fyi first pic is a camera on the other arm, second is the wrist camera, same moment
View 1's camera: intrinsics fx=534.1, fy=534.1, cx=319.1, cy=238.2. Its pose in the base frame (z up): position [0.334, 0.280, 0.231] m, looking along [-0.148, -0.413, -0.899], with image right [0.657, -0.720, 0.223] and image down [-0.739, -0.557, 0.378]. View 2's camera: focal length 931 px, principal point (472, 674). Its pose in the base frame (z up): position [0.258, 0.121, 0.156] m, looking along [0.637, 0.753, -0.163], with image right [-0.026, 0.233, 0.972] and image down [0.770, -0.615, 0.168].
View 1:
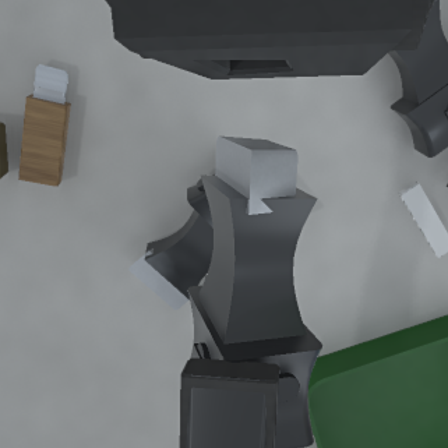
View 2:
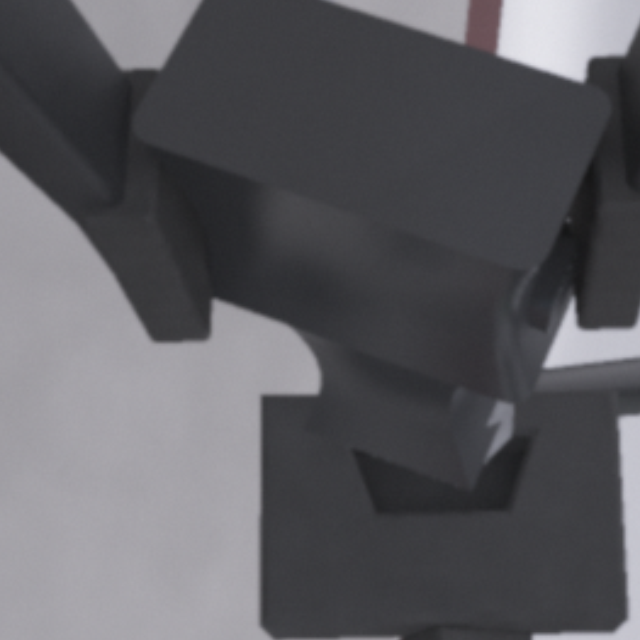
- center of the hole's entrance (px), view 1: (251, 67)
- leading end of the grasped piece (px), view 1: (257, 143)
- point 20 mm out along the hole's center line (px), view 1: (257, 167)
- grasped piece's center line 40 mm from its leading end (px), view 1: (248, 315)
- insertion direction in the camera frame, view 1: [-0.03, -0.97, -0.22]
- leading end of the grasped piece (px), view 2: (414, 438)
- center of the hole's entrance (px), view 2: (440, 472)
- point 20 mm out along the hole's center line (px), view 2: (440, 427)
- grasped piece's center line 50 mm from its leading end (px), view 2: (384, 211)
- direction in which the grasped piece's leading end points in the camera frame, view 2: [0.00, 0.24, 0.97]
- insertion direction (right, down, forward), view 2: [-0.04, 0.13, 0.99]
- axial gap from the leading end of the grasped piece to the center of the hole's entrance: 15.2 mm
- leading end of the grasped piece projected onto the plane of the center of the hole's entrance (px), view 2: (416, 471)
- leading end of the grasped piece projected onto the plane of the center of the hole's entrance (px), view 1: (253, 69)
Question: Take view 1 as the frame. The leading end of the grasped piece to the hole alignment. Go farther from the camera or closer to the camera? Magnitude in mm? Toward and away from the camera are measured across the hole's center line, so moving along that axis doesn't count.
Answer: closer, 4.1 mm
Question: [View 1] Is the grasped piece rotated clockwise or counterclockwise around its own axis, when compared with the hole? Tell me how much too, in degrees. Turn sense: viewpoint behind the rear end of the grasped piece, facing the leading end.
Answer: clockwise, 24°
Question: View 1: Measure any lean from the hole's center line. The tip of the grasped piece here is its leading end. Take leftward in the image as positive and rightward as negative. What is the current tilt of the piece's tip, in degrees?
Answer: -6°
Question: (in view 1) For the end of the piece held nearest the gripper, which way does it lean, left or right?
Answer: left
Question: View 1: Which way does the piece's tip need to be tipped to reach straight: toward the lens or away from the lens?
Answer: Away from the lens, by 3°.
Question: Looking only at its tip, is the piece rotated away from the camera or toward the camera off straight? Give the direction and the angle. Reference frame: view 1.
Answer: Toward the camera, 3°
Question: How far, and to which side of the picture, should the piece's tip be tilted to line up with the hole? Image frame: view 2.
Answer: 2° to the left
